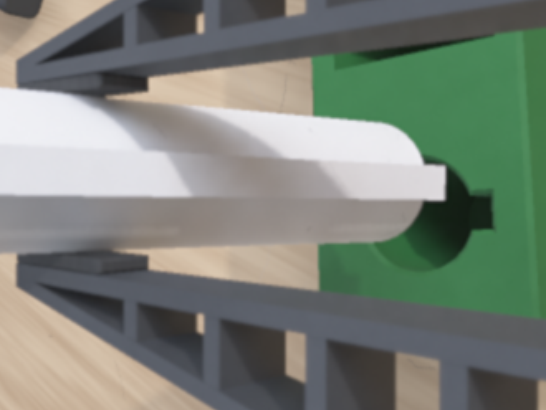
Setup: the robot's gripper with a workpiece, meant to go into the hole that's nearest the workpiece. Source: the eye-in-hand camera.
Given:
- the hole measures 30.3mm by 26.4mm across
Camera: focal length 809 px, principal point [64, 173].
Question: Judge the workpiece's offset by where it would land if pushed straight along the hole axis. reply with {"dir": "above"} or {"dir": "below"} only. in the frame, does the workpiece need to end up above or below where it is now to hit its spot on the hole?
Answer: {"dir": "below"}
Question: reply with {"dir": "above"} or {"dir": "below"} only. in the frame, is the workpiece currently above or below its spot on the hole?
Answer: {"dir": "above"}
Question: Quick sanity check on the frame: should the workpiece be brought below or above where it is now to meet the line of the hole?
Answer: Below
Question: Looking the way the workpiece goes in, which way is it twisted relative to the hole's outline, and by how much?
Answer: Clockwise, 5.0°
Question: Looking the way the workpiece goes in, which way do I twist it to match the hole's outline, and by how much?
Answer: Counterclockwise, 5.0°
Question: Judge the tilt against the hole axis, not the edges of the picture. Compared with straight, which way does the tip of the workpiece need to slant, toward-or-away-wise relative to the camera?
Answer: Away from the camera
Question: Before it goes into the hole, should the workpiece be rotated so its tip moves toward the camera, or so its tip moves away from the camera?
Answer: It should be rotated so its tip moves away from the camera.
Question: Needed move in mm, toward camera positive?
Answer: -3.9 mm
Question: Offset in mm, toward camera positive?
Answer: 3.9 mm
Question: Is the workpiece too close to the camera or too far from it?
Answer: Too close
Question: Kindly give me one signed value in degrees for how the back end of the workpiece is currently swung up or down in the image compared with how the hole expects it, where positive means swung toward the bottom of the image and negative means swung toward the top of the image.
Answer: +2.5°
